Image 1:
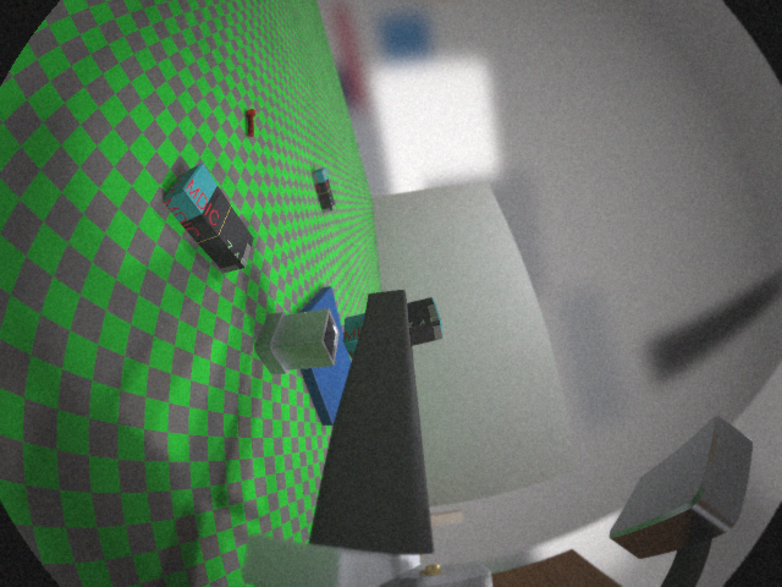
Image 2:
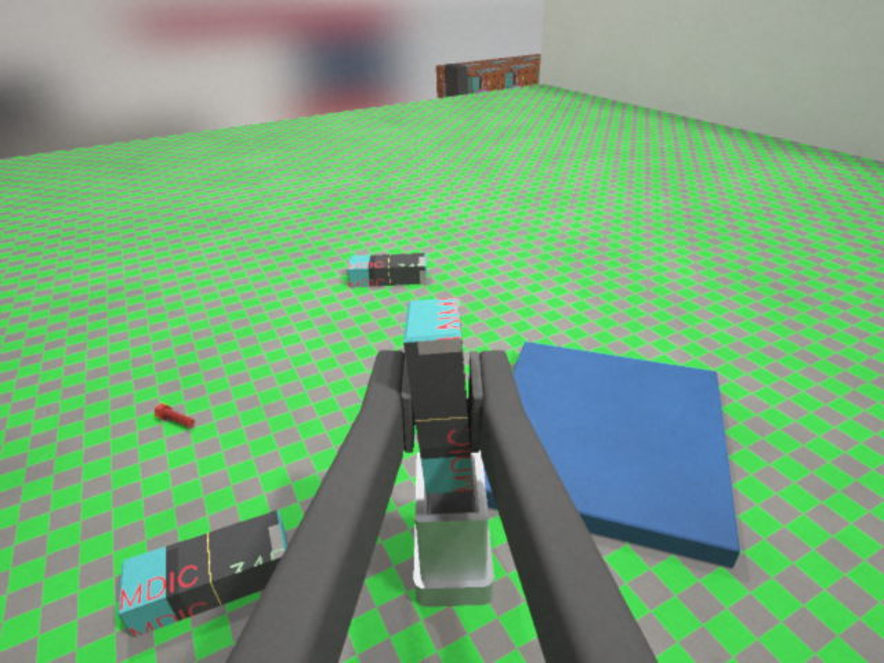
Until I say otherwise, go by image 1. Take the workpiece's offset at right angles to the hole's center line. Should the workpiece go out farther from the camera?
Yes
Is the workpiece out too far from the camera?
No
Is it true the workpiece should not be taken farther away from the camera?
No
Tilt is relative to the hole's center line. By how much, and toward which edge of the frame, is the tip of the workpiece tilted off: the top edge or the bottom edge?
4° toward the bottom edge
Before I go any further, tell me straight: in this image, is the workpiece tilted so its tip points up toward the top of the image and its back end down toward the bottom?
No
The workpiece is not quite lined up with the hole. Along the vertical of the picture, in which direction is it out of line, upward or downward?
Downward
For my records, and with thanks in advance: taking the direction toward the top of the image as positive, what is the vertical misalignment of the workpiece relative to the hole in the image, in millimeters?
-1.9 mm
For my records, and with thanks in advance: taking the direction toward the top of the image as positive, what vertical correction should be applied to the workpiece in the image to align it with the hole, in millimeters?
+1.9 mm
